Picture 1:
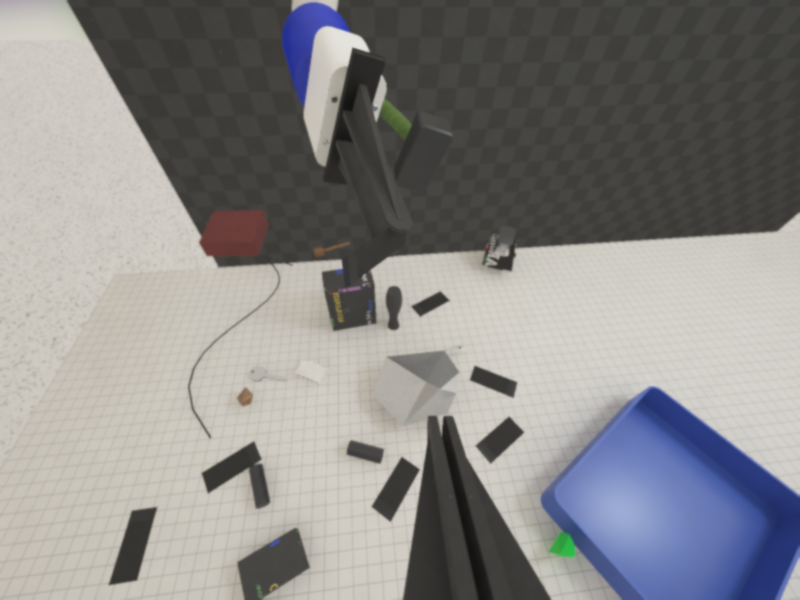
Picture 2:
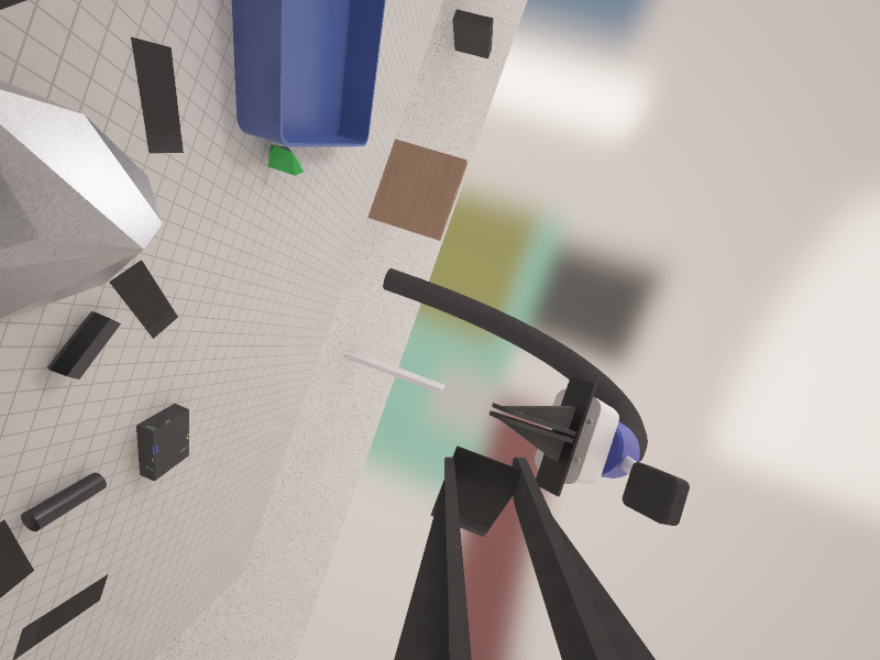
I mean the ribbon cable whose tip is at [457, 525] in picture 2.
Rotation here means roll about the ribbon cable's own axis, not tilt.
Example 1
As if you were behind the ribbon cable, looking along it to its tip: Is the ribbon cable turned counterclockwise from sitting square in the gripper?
No
